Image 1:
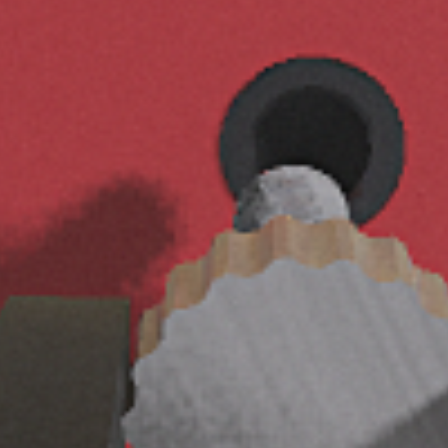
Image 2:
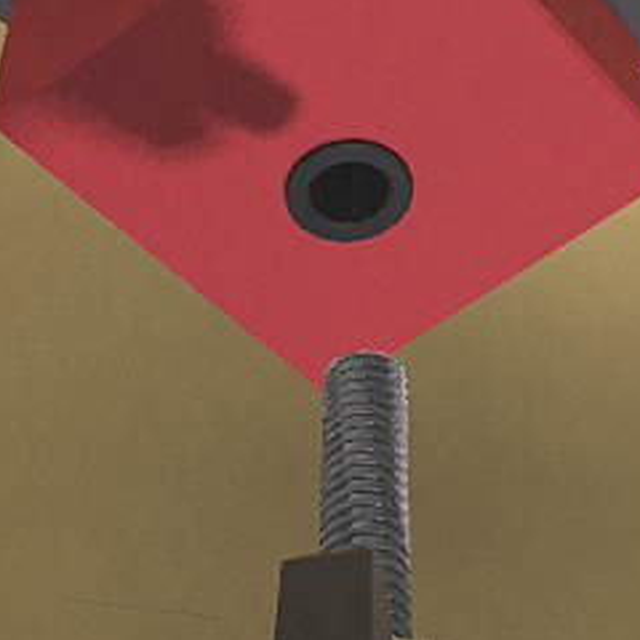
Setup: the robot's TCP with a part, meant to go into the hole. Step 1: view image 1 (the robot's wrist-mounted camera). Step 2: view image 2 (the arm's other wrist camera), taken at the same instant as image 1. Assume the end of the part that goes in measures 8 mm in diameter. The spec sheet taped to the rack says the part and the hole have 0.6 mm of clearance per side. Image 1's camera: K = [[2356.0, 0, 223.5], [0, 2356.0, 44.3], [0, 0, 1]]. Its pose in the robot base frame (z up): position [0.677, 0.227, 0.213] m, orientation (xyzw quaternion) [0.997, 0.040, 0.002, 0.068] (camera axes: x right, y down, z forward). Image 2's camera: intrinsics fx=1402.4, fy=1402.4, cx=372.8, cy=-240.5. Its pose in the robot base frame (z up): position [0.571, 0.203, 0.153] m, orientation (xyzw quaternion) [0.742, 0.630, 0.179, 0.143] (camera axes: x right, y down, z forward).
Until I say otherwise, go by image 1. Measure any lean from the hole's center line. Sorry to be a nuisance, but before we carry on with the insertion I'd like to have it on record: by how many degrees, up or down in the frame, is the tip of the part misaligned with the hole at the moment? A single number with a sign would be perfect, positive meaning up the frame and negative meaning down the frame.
+5°
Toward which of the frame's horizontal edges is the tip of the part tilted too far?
Toward the top edge
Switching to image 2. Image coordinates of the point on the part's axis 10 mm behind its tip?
[364, 470]
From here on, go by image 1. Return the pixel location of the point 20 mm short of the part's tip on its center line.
[298, 319]
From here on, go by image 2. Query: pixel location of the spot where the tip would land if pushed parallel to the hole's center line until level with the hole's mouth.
[346, 180]
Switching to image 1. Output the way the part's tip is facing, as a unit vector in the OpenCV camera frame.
[0.01, -0.22, 0.98]
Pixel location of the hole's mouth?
[313, 150]
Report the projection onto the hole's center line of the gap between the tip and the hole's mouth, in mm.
26.6
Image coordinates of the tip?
[291, 220]
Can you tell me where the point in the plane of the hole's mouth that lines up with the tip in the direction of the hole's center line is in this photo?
[282, 149]
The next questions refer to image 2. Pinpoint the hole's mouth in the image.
[349, 196]
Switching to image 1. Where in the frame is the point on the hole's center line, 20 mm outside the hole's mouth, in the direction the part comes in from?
[323, 202]
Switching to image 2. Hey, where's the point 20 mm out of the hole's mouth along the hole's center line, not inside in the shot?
[364, 338]
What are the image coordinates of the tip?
[365, 376]
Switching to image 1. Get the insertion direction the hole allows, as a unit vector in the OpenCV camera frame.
[0.00, -0.14, 0.99]
